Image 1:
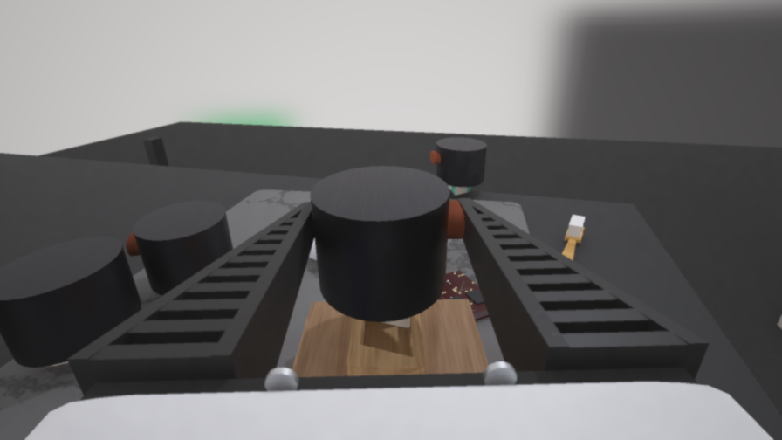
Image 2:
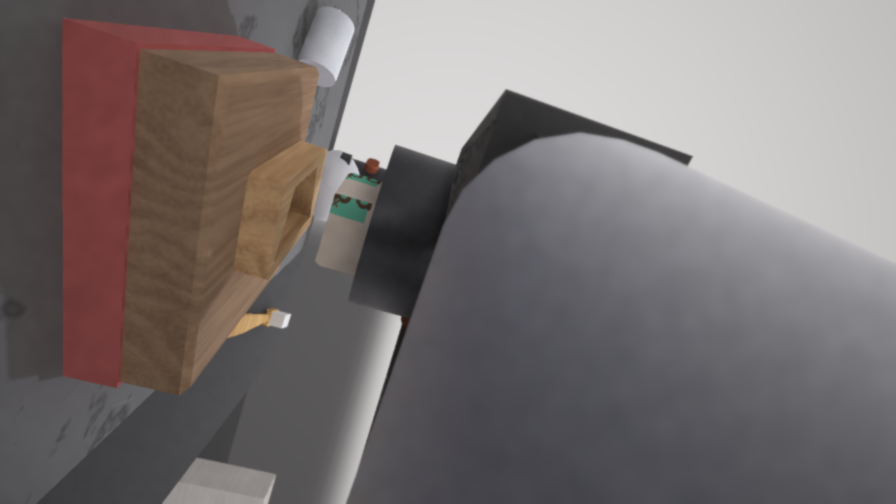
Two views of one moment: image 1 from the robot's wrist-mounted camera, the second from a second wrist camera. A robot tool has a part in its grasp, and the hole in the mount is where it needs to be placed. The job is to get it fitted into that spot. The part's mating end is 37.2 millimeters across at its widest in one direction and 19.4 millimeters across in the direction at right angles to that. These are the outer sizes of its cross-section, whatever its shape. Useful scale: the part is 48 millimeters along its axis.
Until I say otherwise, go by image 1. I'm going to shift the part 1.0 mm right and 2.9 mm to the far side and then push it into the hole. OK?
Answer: No. That move goes the wrong way. Move the part 1.0 mm right and 2.9 mm to the near side. Then push it straight in.
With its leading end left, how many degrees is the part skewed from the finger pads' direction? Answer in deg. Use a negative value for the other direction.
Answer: 0
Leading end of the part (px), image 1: (383, 300)
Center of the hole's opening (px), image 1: (386, 323)
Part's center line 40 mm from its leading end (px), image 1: (380, 208)
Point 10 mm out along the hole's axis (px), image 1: (385, 303)
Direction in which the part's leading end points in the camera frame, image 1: [0.01, 0.92, 0.40]
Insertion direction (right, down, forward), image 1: [0.02, 0.91, 0.41]
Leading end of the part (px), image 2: (335, 210)
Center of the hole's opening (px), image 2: (300, 207)
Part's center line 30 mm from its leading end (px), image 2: (428, 238)
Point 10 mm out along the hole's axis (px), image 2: (333, 217)
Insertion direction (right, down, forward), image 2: [-0.95, -0.28, -0.14]
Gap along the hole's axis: 9.7 mm
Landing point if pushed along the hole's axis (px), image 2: (304, 201)
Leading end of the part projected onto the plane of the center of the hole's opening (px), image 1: (383, 319)
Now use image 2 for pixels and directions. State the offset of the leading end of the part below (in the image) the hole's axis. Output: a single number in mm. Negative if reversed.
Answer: -2.1
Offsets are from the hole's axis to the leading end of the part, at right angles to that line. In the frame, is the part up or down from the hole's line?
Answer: It's up from the line in the frame.
